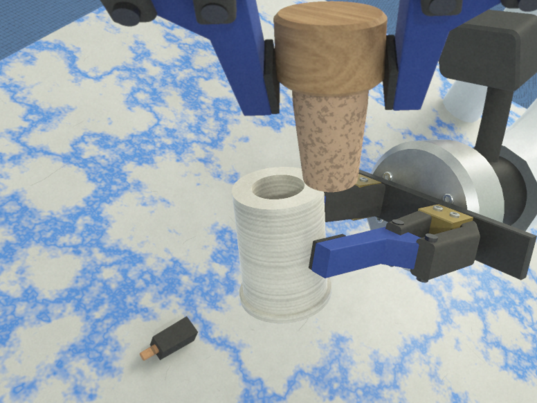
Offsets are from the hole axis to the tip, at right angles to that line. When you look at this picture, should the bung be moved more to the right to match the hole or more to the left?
left
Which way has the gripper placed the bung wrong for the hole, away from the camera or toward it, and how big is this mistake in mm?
Toward the camera, 42 mm.
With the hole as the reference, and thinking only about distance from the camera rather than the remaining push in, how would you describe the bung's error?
Closer to the camera than the target
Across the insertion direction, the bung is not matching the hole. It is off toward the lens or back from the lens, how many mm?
Toward the lens, 42 mm.
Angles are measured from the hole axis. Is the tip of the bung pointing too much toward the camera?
No
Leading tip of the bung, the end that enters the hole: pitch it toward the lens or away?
Toward the lens
